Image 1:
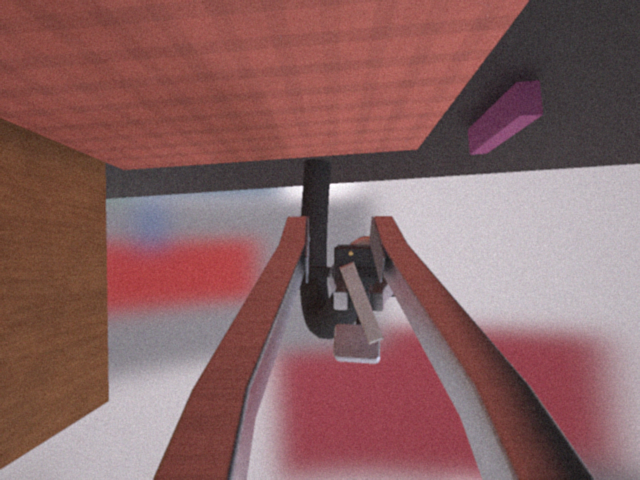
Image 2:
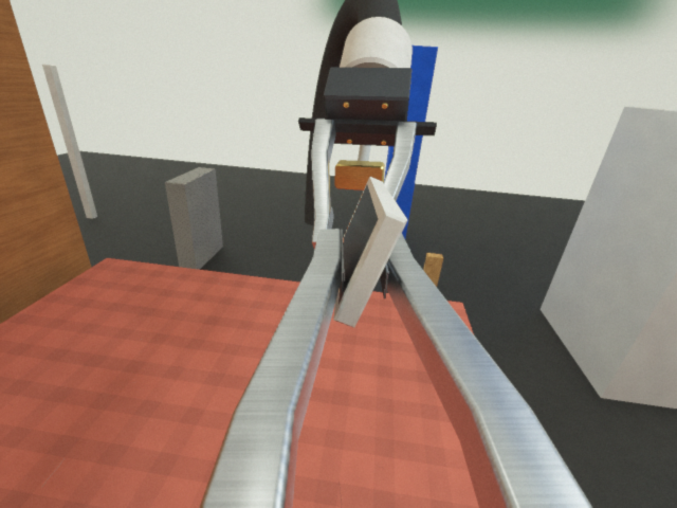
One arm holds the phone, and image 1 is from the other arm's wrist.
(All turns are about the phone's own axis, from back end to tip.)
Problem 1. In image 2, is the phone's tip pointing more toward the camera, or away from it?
away
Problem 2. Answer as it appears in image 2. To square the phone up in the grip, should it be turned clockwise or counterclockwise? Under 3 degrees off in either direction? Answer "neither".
counterclockwise
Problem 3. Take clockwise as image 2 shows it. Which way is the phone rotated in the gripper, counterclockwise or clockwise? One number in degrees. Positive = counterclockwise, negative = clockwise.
-22
